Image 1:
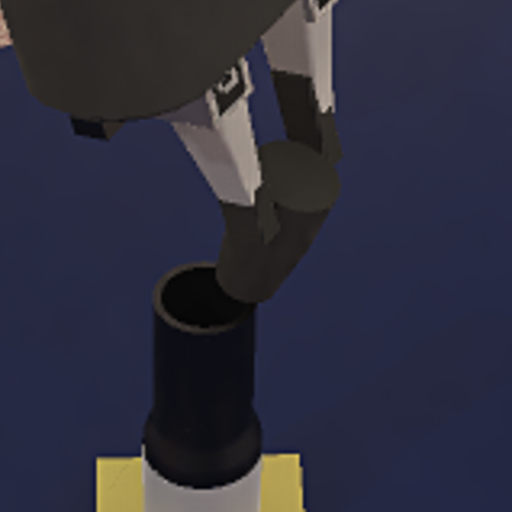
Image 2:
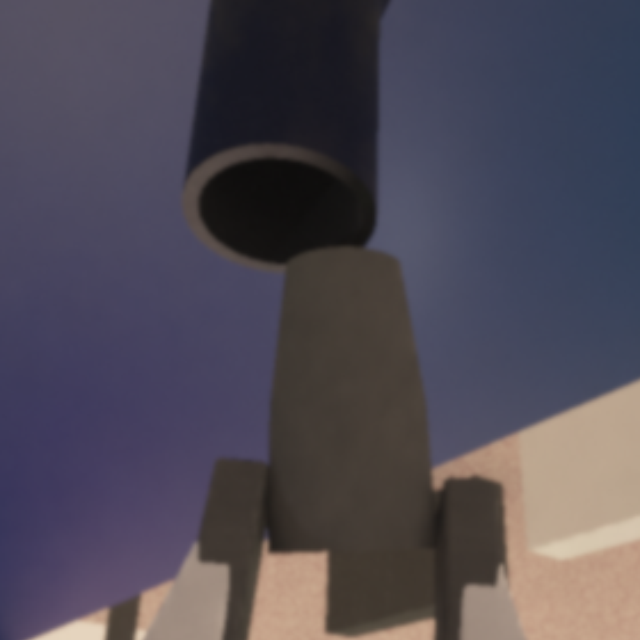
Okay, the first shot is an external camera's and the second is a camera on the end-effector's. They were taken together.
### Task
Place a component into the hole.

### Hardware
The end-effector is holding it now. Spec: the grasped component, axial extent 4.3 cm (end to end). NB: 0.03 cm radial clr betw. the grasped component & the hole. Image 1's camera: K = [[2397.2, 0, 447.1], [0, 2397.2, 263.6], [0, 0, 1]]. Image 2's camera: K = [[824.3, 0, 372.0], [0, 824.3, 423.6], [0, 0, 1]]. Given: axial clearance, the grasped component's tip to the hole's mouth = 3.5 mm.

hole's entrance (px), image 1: (205, 297)
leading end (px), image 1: (246, 277)
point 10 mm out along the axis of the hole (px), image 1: (205, 270)
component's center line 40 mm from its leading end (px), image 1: (292, 182)
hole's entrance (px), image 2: (280, 215)
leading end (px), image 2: (343, 268)
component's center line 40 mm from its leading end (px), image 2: (352, 533)
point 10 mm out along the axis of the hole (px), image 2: (276, 272)
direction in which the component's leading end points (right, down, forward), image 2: [-0.04, -0.99, 0.15]
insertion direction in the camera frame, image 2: [0.01, -0.90, 0.43]
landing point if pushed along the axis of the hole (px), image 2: (344, 249)
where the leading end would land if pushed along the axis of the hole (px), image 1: (246, 287)

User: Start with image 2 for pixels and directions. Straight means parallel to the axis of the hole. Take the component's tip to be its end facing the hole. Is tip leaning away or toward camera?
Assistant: toward

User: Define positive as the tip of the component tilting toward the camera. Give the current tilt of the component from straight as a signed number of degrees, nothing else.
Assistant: 17

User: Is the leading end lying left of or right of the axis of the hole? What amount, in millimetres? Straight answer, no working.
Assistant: right, 9.7 mm

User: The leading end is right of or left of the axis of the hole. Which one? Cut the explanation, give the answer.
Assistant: right

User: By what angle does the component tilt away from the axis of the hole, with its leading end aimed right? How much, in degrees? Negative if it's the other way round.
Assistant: -5

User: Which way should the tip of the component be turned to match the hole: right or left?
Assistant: Right

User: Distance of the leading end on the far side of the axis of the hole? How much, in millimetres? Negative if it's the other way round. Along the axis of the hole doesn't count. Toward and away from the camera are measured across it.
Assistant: +6.8

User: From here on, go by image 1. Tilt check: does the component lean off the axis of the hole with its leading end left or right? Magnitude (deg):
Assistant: left, 16 degrees

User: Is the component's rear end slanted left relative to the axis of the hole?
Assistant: no

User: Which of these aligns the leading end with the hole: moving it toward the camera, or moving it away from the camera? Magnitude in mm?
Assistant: toward, 4.3 mm
